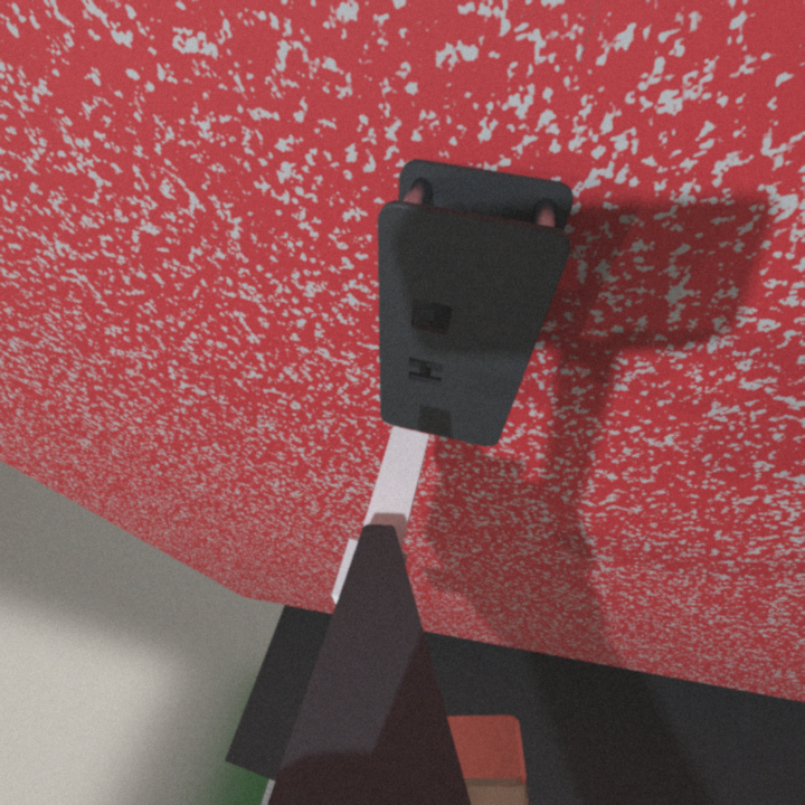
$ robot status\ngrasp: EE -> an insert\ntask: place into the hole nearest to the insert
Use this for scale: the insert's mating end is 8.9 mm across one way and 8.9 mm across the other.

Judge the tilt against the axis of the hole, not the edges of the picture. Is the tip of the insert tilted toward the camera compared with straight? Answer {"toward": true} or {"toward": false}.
{"toward": true}

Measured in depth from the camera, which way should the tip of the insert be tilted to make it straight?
Away from the camera

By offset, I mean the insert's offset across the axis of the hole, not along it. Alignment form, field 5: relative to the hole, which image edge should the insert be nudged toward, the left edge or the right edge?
Left edge

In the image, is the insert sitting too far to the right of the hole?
Yes

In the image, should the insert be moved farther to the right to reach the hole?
No
